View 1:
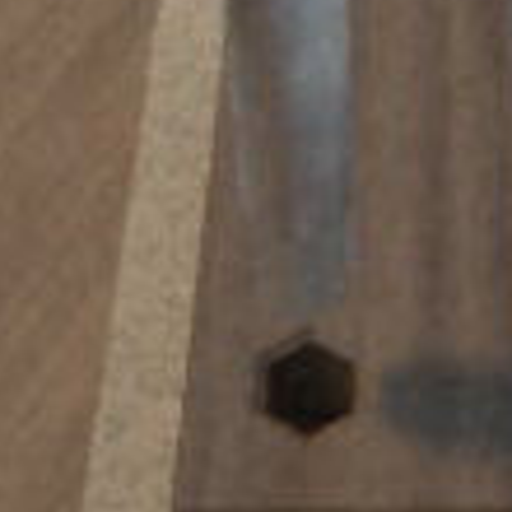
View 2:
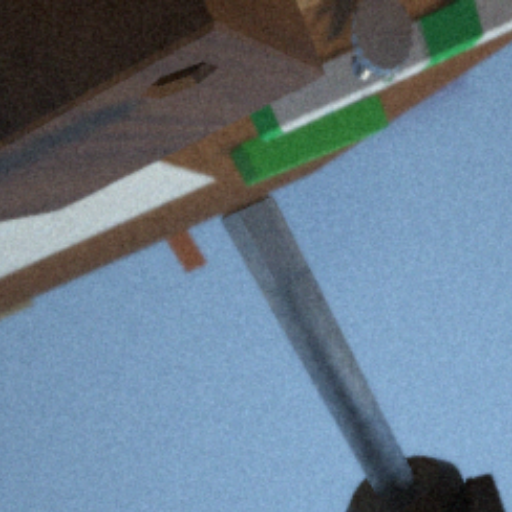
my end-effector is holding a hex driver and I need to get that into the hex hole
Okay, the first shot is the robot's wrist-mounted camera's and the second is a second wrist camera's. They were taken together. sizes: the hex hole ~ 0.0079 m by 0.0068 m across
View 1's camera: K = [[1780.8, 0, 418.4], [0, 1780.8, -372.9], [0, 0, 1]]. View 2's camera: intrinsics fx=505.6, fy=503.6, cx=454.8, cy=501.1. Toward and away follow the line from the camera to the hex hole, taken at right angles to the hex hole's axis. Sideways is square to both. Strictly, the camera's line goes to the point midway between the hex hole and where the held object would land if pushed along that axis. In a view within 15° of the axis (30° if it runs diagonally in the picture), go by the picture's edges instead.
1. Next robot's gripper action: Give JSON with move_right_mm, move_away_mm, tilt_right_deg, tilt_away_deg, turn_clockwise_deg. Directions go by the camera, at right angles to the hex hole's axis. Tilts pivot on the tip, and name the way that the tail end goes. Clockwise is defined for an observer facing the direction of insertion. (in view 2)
{"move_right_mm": 0.0, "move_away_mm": 0.0, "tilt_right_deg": 0, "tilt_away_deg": 0, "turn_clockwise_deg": 0}
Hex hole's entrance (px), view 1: (310, 381)
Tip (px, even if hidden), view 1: (303, 279)
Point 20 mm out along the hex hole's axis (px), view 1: (299, 220)
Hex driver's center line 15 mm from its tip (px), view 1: (295, 145)
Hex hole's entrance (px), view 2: (180, 81)
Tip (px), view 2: (245, 204)
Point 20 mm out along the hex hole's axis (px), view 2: (274, 259)
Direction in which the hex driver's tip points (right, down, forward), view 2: [-0.35, -0.76, -0.55]
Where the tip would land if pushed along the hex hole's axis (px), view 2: (180, 81)
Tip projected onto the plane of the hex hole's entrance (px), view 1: (310, 381)
